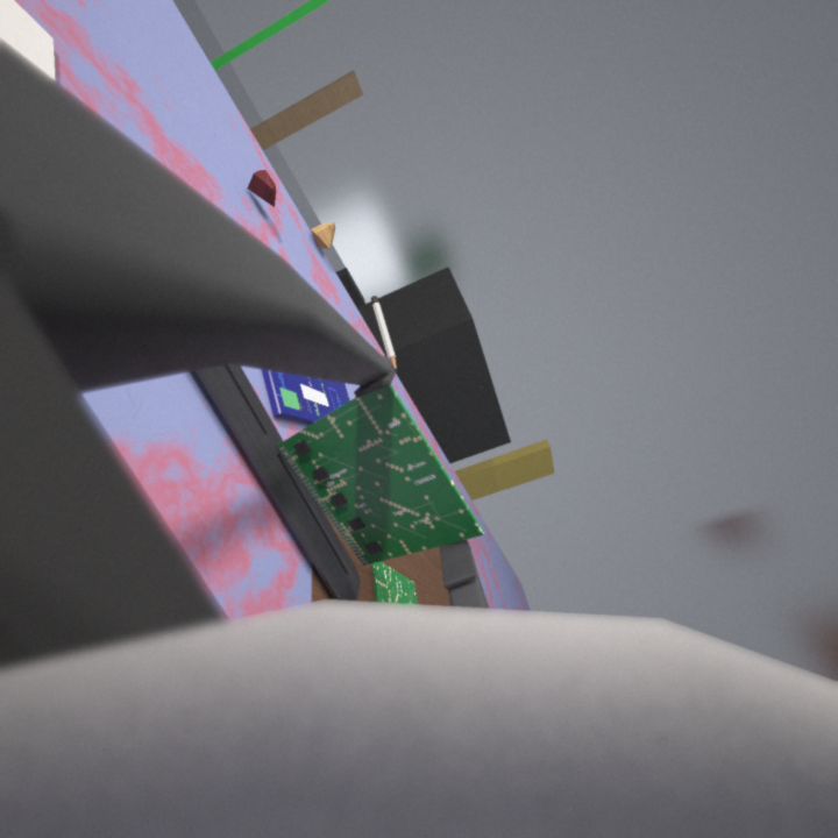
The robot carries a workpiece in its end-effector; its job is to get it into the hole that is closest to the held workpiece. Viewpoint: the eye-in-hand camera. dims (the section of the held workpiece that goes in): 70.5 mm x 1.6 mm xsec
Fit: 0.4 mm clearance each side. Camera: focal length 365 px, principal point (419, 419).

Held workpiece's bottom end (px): (322, 506)
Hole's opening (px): (315, 518)
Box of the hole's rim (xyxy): [277, 454, 348, 576]
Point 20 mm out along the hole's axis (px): (353, 505)
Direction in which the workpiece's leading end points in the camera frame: [-0.77, 0.38, 0.51]
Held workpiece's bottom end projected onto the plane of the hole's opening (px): (310, 511)

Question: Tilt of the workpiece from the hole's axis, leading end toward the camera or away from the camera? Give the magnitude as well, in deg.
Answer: Away, 22 deg

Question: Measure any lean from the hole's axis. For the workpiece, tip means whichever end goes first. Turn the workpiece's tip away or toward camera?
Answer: toward

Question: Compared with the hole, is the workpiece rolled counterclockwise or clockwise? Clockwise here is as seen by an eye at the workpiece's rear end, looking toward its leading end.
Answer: Clockwise

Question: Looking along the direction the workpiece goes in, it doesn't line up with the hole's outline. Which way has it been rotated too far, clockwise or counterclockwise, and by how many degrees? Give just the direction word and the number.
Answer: clockwise 4
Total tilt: 22 deg
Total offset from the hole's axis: 4.6 mm
